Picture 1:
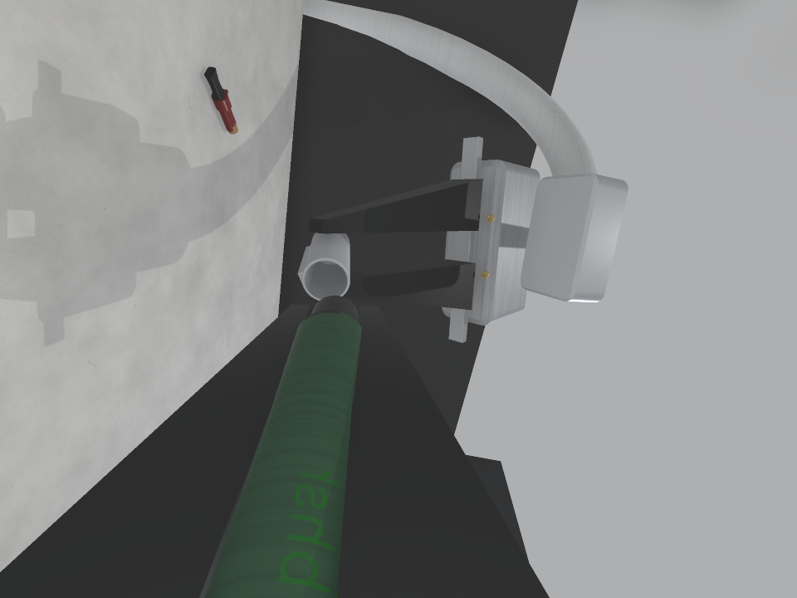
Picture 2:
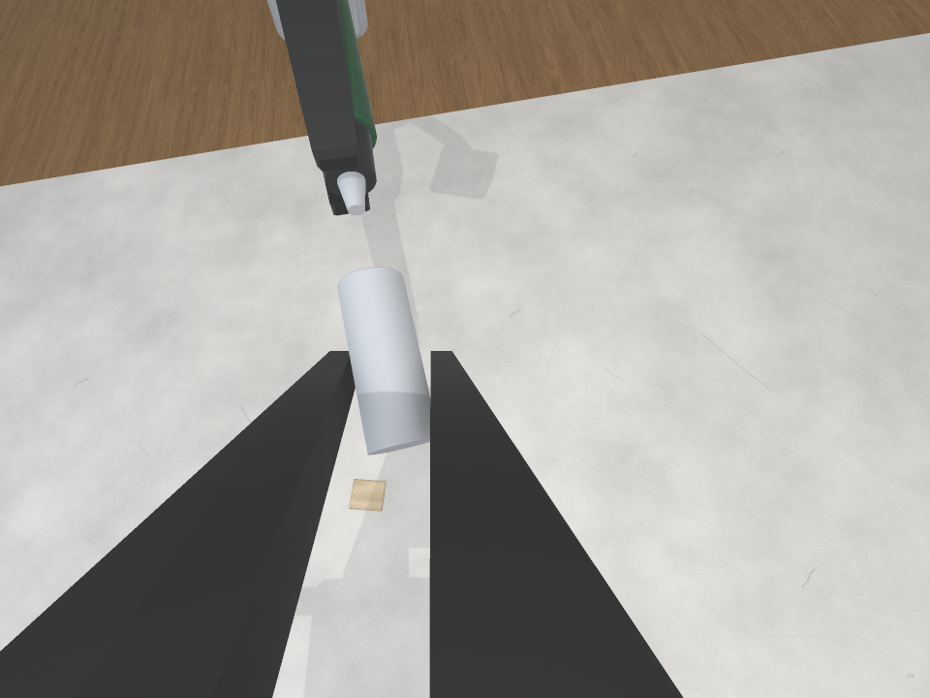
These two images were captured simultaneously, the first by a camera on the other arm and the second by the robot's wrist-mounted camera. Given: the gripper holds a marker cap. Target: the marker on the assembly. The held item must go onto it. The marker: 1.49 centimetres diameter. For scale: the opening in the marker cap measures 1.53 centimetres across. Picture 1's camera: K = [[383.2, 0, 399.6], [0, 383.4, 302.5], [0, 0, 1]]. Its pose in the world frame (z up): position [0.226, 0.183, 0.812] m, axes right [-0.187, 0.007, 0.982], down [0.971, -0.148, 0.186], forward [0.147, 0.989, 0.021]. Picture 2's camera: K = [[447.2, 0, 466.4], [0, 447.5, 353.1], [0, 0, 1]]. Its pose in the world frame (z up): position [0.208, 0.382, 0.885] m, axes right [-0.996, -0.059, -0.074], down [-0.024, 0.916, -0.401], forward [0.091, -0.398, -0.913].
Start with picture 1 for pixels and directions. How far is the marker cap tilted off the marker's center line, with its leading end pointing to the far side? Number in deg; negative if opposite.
0
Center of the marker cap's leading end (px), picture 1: [326, 280]
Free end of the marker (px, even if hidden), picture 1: [338, 302]
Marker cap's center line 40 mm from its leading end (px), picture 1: [330, 246]
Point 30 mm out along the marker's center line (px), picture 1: [344, 269]
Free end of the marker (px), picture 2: [356, 210]
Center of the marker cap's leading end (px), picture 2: [370, 282]
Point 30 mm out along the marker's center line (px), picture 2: [375, 314]
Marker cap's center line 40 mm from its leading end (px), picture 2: [401, 433]
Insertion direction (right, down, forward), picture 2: [-0.23, -0.93, 0.29]
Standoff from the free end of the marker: 18.1 mm
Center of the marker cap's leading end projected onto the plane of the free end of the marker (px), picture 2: [359, 223]
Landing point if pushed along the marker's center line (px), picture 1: [319, 302]
